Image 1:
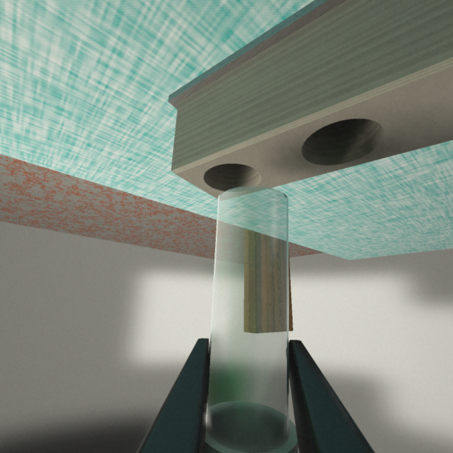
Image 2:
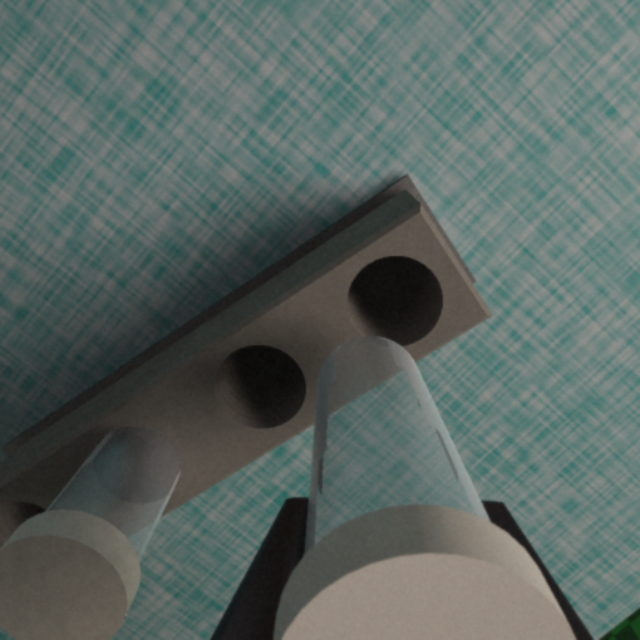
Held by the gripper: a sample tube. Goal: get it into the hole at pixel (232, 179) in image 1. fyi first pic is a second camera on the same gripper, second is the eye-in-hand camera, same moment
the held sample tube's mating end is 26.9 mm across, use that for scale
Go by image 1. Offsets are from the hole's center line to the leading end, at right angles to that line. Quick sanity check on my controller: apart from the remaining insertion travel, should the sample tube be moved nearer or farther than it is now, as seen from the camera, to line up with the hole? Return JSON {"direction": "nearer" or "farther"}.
{"direction": "farther"}
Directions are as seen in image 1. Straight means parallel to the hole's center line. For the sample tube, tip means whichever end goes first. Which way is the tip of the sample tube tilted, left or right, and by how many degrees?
Right, 2 degrees
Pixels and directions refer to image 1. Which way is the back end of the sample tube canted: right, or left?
It's canted left.
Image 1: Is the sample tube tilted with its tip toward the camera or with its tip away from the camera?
It's tilted 6° with its tip toward the camera.
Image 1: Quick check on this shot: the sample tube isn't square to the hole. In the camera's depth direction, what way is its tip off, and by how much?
Toward the camera, 6°
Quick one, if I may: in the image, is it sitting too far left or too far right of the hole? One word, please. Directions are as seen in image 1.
right
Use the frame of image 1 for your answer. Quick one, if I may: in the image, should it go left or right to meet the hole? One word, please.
left
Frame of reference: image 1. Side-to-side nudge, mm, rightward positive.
-8.7 mm
